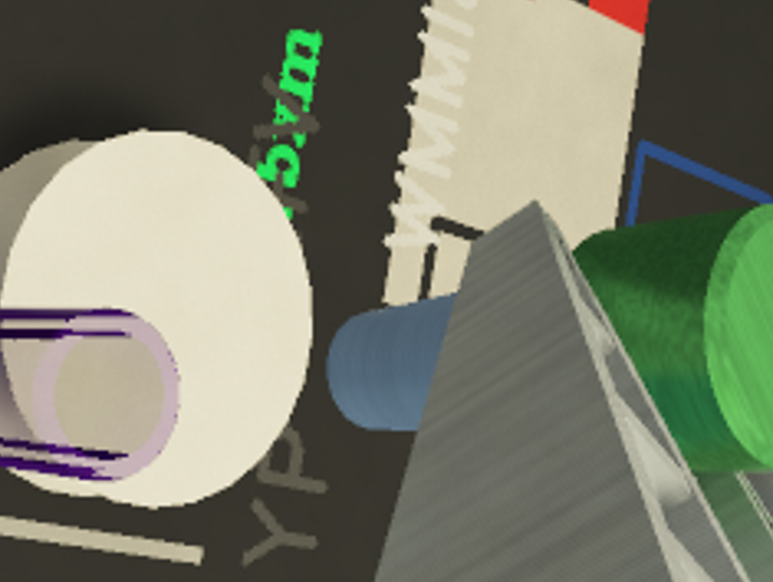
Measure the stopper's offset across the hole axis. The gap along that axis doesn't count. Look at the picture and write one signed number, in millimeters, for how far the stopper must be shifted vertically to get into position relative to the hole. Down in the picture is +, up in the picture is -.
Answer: +4.1 mm

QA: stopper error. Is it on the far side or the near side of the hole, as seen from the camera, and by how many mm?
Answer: Far side, 2.2 mm

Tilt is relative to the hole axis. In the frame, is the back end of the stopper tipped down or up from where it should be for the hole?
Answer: up

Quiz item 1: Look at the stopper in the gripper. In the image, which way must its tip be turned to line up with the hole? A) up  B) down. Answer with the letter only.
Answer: A
